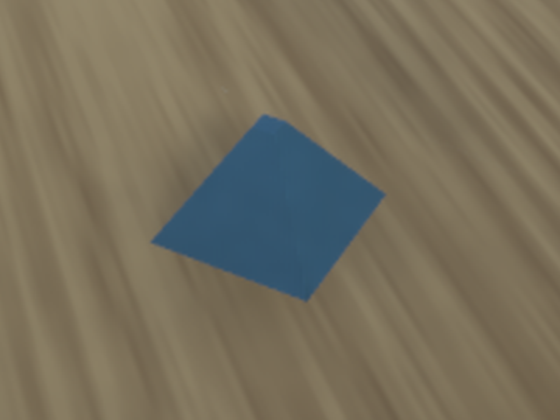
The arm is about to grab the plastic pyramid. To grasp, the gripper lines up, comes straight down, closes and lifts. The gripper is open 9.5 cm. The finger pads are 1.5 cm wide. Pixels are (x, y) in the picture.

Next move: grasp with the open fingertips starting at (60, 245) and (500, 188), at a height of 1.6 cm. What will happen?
It slips out of the fingers as they lift.
